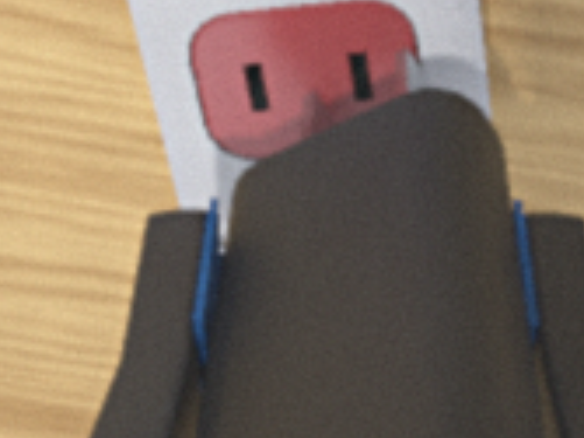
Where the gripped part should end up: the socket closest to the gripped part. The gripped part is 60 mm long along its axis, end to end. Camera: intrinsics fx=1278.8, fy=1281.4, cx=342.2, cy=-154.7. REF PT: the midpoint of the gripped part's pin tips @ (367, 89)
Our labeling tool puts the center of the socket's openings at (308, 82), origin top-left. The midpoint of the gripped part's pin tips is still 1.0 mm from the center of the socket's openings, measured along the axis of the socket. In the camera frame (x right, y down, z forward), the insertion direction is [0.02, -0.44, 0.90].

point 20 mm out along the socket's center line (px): (300, 196)
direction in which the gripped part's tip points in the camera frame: [0.02, -0.43, 0.90]
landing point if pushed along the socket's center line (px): (367, 84)
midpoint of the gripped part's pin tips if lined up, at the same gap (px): (308, 87)
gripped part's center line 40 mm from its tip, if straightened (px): (366, 356)
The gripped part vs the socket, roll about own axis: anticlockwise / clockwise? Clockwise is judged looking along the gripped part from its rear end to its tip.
anticlockwise
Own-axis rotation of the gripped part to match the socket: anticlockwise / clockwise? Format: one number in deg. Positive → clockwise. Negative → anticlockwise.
22
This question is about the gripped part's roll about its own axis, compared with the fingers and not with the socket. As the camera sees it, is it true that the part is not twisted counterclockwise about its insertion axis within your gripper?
No
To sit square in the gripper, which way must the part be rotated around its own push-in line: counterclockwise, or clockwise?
It must be rotated clockwise, by 30 degrees.
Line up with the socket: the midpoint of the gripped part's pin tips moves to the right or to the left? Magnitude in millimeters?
left, 7.1 mm
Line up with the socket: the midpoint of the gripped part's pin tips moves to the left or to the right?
left
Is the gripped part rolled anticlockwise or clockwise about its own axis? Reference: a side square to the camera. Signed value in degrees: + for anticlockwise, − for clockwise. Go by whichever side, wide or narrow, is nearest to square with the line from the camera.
30
